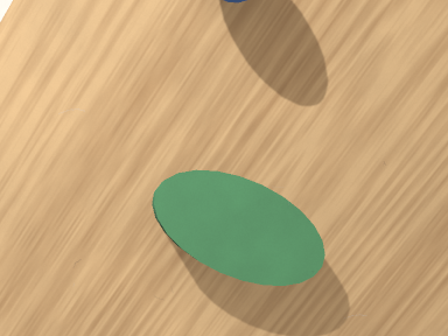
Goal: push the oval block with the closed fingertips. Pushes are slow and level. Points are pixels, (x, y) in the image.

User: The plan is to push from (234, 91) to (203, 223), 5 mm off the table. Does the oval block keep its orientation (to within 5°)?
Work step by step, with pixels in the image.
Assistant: In the image, it goes mostly down.
The center of mass is at (236, 229).
The push's line passes left of the center of mass.
Pushing down, left of the center of mass, turns it counterclockwise.
Answer: No.
